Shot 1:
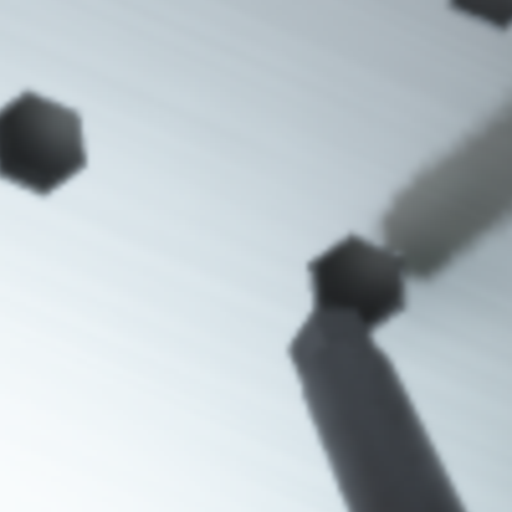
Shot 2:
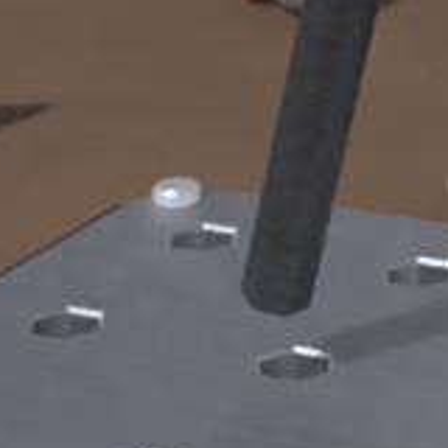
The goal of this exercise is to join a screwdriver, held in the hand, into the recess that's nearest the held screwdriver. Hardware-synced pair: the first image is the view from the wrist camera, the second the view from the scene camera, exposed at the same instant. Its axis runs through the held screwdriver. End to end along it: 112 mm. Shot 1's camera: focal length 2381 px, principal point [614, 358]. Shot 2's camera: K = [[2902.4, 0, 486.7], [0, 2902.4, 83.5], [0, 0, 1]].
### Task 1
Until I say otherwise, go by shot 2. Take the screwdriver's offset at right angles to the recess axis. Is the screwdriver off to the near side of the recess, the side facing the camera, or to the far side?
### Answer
near
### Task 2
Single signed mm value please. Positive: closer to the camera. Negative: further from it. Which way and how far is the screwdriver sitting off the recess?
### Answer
3.4
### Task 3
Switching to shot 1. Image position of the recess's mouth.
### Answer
[358, 285]
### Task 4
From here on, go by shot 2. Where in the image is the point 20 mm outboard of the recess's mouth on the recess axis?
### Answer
[286, 209]
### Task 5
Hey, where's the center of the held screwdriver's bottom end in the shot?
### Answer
[274, 301]
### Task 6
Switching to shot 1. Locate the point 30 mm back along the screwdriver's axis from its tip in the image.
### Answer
[388, 471]
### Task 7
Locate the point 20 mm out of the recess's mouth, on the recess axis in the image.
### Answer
[337, 336]
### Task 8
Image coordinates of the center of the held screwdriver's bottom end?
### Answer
[332, 345]
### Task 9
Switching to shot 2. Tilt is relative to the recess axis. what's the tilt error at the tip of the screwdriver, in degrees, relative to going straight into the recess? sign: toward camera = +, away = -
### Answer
-8°
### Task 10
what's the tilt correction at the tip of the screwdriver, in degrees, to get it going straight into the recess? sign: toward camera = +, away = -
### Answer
+8°
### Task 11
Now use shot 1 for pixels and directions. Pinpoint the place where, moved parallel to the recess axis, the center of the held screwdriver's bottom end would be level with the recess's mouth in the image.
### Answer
[342, 321]
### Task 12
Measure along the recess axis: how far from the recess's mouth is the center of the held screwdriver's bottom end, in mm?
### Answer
9.6 mm
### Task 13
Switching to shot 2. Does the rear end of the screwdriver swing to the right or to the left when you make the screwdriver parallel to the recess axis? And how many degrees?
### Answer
left, 14°
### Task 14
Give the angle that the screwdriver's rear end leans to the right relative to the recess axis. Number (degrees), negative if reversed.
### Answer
+14
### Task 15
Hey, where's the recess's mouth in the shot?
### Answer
[294, 363]
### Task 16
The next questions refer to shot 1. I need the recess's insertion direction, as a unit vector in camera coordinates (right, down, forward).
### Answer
[-0.01, -0.26, 0.97]
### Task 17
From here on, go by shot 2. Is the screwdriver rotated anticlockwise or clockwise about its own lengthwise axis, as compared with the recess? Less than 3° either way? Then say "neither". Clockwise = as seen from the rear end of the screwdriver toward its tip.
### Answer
anticlockwise
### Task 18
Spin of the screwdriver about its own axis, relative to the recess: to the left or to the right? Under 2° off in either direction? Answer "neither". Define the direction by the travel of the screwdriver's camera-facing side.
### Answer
right
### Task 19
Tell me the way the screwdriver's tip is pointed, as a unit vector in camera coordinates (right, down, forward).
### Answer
[-0.22, 0.89, 0.40]
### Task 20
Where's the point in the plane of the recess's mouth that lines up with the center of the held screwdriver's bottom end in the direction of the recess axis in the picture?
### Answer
[278, 375]
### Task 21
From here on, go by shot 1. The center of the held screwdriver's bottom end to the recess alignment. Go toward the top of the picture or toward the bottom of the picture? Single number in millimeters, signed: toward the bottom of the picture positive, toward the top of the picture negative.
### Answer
-3.6
